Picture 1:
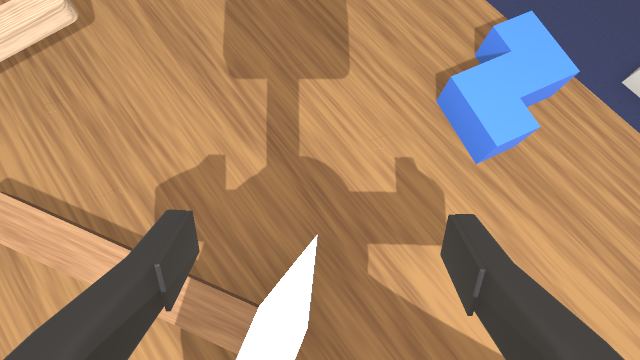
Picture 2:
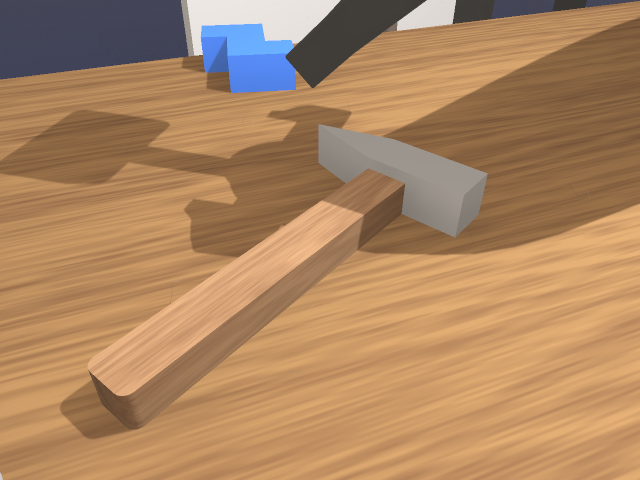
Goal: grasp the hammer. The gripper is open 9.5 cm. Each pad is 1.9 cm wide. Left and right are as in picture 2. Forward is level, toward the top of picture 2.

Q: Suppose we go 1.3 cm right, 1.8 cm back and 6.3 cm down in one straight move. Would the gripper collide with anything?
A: Yes.
